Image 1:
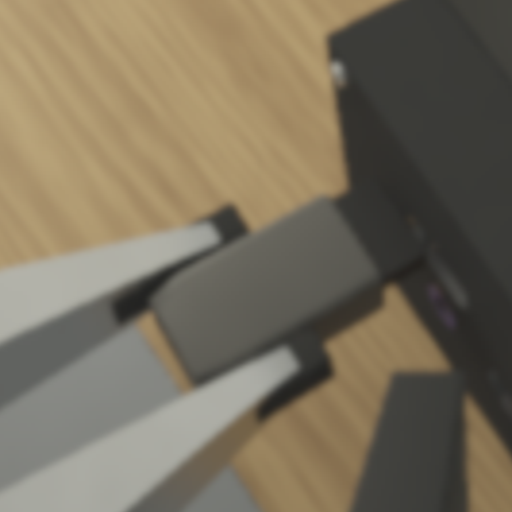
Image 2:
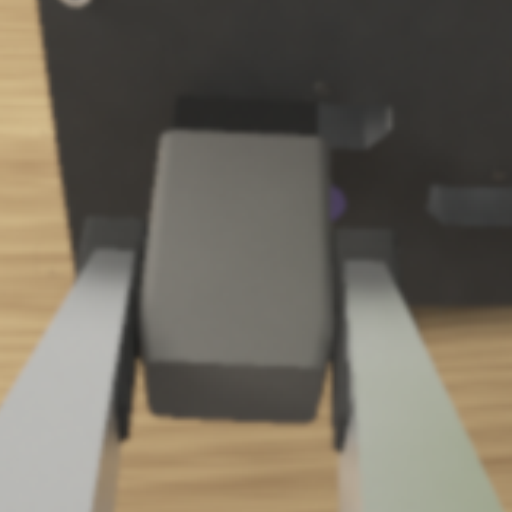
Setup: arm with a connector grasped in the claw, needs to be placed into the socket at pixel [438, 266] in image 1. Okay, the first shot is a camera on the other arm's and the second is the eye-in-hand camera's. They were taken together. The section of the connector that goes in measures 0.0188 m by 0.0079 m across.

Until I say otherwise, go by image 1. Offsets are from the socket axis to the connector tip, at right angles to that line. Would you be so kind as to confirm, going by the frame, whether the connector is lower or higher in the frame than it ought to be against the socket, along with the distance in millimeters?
Higher, 10 mm

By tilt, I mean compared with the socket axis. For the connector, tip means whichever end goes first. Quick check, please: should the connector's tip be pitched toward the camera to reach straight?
Yes

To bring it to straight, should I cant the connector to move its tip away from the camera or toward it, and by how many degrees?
Tip toward the camera, 2°

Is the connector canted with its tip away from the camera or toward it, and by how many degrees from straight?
Tip away from the camera, 2°

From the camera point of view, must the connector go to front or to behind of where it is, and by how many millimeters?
To front, 2 mm
